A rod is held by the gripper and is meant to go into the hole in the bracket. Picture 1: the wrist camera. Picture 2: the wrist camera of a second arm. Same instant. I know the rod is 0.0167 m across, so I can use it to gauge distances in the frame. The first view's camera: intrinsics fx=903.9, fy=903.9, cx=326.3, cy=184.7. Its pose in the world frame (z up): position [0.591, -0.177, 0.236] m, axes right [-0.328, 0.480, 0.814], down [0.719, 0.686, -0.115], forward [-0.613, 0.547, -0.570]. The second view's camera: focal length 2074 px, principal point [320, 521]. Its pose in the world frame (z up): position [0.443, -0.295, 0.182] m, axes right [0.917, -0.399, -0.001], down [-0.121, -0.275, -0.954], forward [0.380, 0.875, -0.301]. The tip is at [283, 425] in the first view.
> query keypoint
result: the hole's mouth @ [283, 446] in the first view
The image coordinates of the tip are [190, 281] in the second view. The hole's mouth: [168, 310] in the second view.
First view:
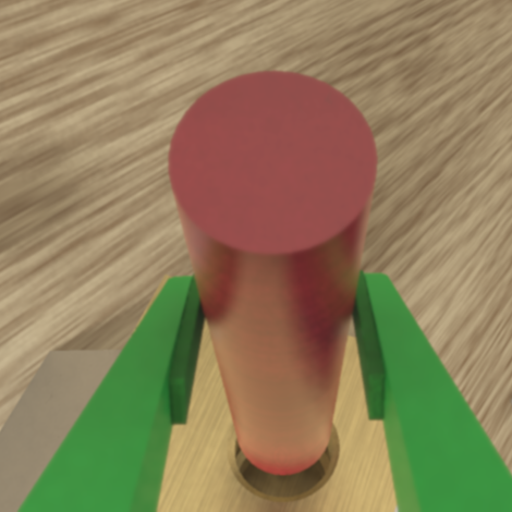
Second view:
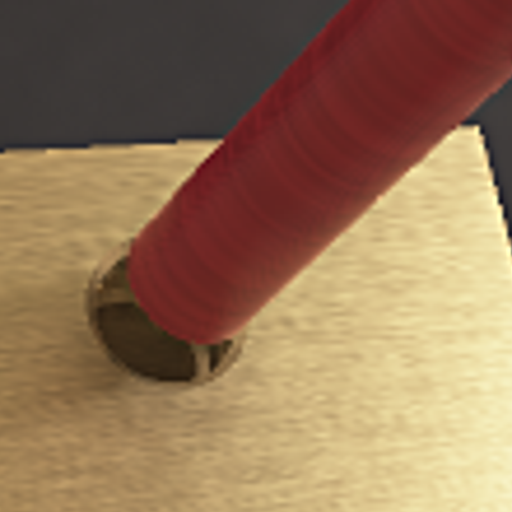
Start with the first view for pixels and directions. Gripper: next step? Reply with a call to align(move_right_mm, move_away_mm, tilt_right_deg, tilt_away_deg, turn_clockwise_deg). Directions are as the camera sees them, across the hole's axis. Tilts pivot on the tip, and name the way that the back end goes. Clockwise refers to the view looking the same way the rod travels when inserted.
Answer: align(0.2, 0.2, 1, 12, 0)
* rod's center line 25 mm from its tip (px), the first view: [282, 388]
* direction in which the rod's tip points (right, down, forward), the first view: [-0.03, 0.46, 0.89]
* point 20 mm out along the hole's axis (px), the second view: [214, 241]
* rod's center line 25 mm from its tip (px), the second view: [293, 176]
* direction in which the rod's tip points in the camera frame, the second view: [-0.50, 0.37, 0.78]
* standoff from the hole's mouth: 9 mm
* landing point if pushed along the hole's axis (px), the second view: [170, 311]
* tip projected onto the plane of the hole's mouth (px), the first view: [282, 446]
